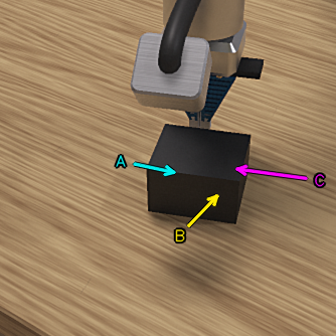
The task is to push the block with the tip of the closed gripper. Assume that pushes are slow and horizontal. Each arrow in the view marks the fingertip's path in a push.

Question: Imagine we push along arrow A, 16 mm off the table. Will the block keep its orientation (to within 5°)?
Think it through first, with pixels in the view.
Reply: The push goes from (134, 164) to (173, 172).
In the view, it goes mostly right.
The center of mass is at (199, 172). Projected to the push's height, it's at (199, 177).
The push's line passes through the center of mass.
Pushing right, through the center of mass, slides it with almost no turn.
Answer: Yes
